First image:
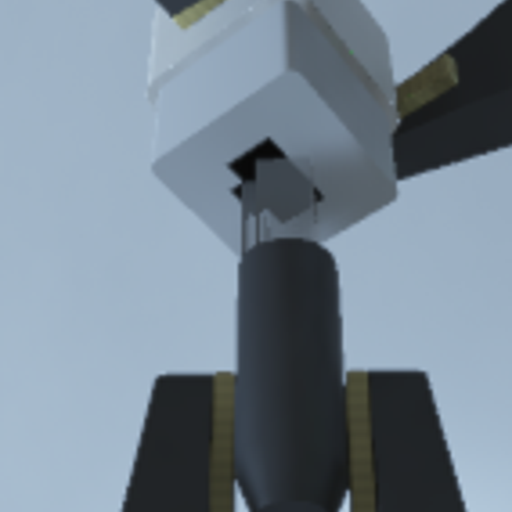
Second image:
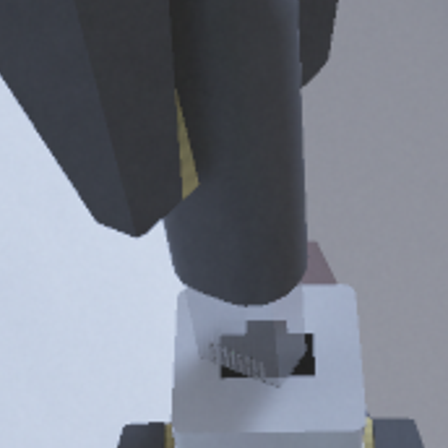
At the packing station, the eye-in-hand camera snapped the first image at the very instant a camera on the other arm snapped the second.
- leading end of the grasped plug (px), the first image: (288, 192)
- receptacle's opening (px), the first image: (276, 181)
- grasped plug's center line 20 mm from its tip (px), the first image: (289, 311)
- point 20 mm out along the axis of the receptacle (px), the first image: (278, 289)
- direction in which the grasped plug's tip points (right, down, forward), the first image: [-0.01, -0.82, 0.57]
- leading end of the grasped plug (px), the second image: (252, 355)
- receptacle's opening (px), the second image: (267, 355)
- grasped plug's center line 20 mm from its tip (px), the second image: (235, 228)
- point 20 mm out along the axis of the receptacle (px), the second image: (265, 237)
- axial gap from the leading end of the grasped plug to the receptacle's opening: 1 mm
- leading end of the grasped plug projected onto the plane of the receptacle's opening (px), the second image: (252, 358)
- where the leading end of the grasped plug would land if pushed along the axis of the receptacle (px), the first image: (288, 189)
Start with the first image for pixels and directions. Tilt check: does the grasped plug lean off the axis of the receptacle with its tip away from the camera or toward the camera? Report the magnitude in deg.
toward, 5°
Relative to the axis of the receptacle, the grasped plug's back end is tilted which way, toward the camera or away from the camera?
away
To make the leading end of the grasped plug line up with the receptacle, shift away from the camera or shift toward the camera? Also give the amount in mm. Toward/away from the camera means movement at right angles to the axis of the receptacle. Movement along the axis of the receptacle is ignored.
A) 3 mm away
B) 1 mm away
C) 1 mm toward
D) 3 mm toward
C
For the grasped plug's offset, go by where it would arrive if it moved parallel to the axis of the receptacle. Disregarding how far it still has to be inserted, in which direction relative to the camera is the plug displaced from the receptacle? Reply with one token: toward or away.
away
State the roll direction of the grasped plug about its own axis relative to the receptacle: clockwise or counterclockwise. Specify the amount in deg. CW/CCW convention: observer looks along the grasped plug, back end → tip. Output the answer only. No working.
clockwise, 30°
